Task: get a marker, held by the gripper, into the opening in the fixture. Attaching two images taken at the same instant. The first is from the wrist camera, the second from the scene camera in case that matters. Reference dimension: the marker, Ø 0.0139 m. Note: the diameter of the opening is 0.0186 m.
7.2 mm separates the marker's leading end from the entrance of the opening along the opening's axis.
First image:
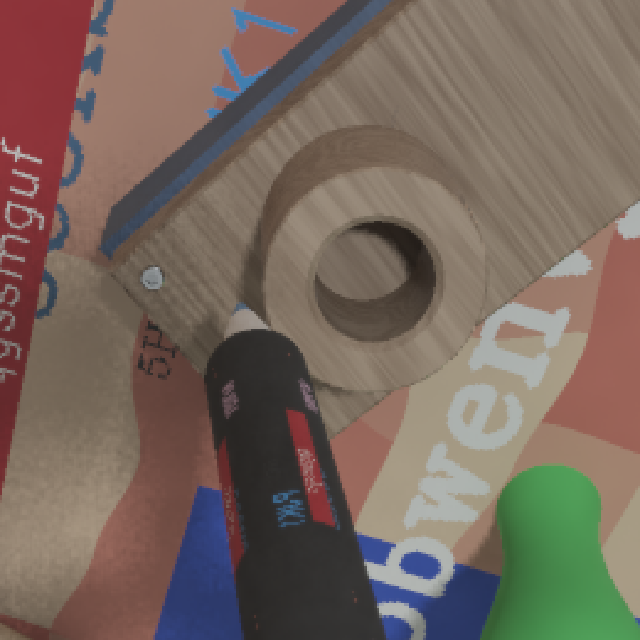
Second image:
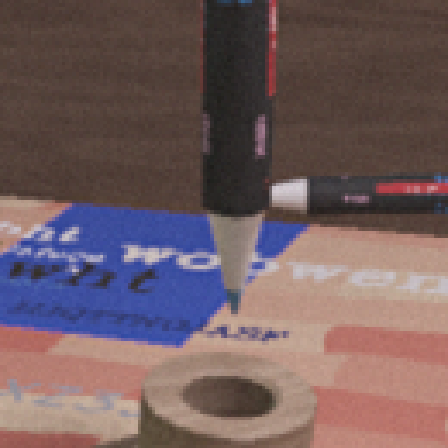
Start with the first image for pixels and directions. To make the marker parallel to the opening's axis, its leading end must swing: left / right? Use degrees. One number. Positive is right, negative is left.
4.4
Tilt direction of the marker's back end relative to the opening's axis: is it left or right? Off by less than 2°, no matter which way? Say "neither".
Right
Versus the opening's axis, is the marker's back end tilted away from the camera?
Yes
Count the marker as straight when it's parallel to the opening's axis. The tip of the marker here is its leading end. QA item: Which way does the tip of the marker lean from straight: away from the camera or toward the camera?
The tip leans 4.2° toward the camera.
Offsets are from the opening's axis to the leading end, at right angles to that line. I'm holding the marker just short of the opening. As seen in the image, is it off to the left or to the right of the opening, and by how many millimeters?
To the left, 20 mm
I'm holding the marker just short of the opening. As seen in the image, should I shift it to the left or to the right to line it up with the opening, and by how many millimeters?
To the right, 20 mm
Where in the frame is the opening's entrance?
(375, 285)
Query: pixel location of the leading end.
(240, 306)
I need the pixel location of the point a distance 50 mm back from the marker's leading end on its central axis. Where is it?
(274, 460)
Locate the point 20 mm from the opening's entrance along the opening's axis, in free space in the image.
(385, 328)
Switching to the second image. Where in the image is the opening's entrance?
(228, 392)
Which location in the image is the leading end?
(234, 312)
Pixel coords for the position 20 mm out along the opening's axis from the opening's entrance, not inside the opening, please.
(237, 301)
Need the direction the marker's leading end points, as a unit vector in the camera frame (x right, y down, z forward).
[0.06, 0.86, 0.51]
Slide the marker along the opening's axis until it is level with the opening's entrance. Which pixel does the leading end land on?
(231, 343)
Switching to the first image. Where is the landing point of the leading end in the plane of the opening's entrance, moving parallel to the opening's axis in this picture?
(240, 292)
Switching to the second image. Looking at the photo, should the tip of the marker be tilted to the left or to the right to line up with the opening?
To the left.
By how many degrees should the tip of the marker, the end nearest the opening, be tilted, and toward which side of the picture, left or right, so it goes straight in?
3.7° to the left
